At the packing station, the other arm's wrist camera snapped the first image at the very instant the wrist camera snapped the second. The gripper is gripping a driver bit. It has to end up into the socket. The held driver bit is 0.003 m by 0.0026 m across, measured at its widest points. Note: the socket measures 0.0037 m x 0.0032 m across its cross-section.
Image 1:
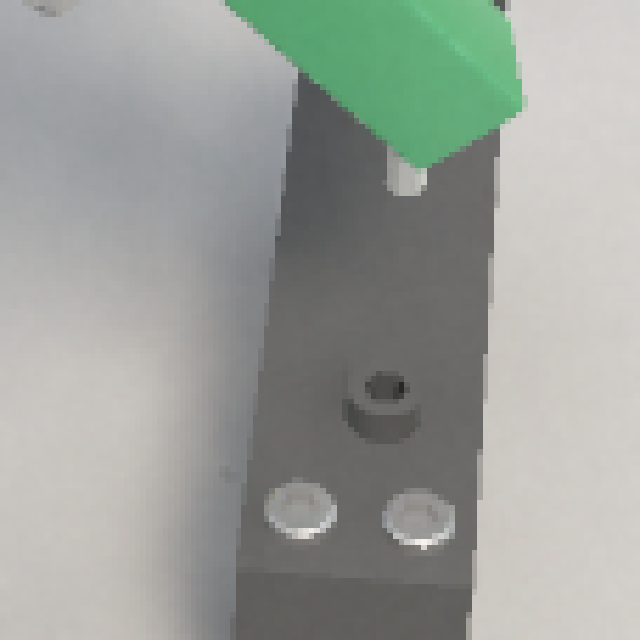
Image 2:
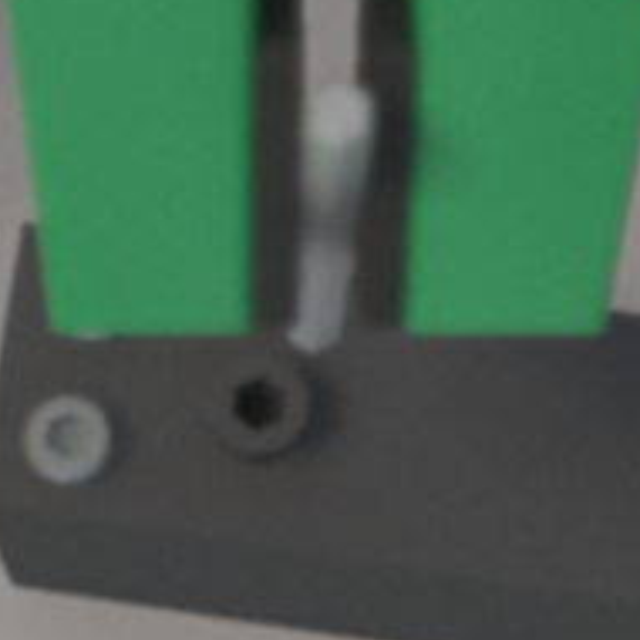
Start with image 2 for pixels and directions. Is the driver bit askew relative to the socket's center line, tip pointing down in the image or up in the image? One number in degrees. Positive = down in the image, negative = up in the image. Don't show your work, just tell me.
0

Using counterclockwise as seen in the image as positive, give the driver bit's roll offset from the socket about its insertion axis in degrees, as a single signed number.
9

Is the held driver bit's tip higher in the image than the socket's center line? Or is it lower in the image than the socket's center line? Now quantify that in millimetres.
Lower, 0.8 mm

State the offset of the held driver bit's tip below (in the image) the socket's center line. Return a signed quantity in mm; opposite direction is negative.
+0.8

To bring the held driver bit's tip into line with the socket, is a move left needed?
Yes

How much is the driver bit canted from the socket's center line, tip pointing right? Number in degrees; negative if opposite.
0
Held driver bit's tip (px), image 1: (405, 186)
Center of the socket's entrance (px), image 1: (385, 387)
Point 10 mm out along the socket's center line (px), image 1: (391, 303)
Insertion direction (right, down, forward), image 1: [-0.05, 0.61, 0.79]
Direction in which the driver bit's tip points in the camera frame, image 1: [-0.05, 0.61, 0.79]
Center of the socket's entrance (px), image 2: (258, 403)
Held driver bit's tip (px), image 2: (313, 327)
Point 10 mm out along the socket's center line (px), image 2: (261, 362)
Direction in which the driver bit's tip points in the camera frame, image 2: [0.00, 0.22, 0.98]
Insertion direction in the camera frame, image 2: [-0.01, 0.22, 0.98]
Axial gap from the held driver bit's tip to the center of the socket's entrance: 20.2 mm
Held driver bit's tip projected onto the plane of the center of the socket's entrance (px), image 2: (301, 416)
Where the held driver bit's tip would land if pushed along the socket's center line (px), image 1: (392, 362)

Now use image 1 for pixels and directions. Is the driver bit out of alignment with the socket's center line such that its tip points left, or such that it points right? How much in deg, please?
Can't tell exactly from this view: probably between 17° left and 20° right. I'd look again from closer, or from another side.
